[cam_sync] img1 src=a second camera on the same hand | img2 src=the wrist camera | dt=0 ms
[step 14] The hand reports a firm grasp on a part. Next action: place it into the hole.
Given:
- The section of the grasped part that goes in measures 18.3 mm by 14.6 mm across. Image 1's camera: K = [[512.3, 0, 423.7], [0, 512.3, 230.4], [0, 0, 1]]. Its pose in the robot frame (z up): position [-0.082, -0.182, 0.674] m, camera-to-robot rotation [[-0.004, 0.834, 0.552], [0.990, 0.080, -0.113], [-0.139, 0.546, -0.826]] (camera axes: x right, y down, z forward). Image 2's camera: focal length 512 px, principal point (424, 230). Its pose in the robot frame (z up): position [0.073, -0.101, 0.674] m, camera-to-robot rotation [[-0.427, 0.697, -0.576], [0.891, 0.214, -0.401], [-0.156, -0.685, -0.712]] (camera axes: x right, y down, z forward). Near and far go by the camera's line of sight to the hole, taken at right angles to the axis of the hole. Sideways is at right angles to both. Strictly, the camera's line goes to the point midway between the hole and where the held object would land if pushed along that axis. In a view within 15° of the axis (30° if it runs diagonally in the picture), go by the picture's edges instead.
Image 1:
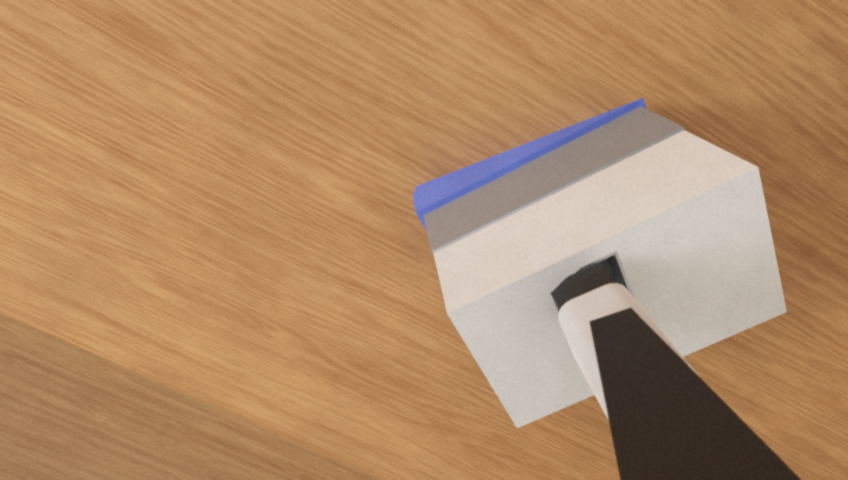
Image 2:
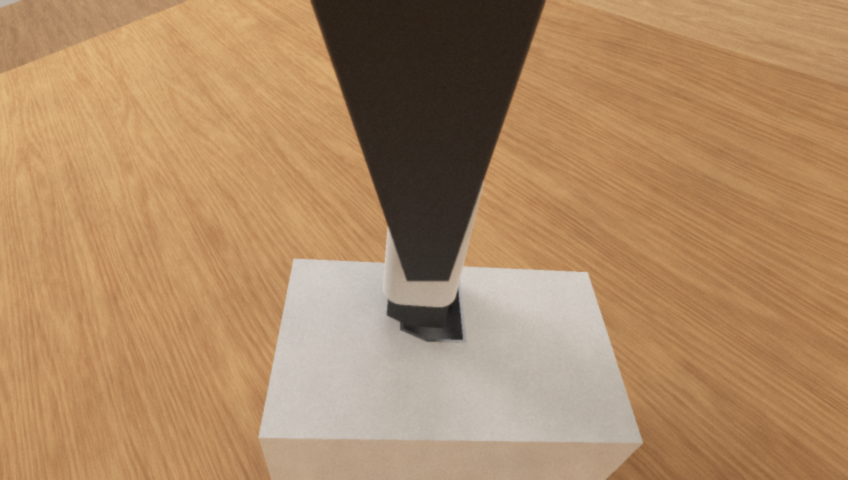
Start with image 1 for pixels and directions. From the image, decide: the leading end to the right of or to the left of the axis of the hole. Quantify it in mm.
left, 4.3 mm
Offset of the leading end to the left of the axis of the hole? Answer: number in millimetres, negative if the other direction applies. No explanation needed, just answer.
+4.3
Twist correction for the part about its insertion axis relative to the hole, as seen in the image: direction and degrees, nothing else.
counterclockwise 2.0°
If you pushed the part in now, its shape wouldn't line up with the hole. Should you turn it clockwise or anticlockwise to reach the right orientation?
Turn it anticlockwise.
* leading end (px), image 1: (582, 299)
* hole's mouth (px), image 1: (598, 293)
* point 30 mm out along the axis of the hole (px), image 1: (653, 370)
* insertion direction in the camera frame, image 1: [-0.09, -0.45, 0.89]
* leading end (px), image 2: (415, 298)
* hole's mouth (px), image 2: (431, 308)
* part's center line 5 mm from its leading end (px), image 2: (417, 286)
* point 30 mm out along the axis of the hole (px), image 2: (447, 229)
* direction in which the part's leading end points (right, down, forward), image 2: [-0.11, 0.70, 0.71]
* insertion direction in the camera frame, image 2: [-0.10, 0.69, 0.71]
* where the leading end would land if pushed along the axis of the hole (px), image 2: (414, 302)
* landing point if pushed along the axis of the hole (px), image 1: (580, 295)
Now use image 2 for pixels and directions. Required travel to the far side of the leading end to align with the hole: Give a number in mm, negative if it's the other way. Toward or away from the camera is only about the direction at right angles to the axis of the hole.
-1.1
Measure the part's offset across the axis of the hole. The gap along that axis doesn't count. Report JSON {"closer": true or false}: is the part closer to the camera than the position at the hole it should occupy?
{"closer": false}
